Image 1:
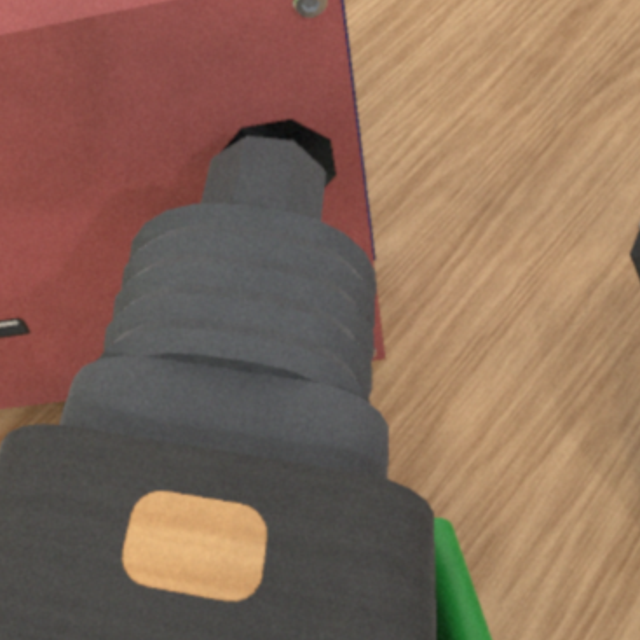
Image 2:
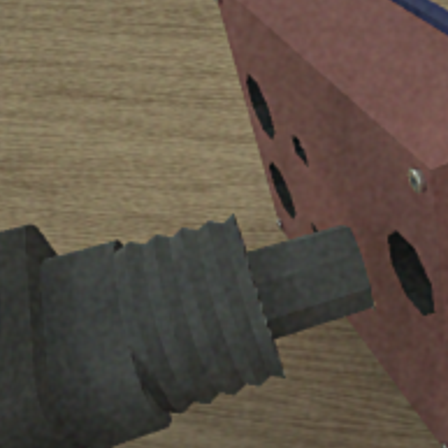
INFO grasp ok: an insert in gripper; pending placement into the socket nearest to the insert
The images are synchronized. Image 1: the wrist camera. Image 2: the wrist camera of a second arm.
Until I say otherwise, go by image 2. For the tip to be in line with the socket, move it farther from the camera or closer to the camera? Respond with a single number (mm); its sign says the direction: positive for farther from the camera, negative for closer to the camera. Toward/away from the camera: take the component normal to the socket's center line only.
5.9

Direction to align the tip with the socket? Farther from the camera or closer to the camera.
Farther

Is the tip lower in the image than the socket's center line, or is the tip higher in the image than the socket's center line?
Higher

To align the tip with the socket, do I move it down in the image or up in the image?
Down

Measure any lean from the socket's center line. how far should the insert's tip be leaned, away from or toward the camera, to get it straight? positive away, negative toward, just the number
+8°

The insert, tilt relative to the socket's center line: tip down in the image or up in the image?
Down

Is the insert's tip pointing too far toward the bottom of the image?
Yes
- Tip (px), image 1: (267, 178)
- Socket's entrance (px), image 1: (275, 167)
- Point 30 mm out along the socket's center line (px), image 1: (286, 272)
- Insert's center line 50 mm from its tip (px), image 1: (230, 400)
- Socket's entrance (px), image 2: (410, 273)
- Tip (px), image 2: (359, 264)
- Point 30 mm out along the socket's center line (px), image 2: (310, 319)
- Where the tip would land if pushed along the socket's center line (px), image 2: (405, 245)
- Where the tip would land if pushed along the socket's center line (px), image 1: (263, 134)
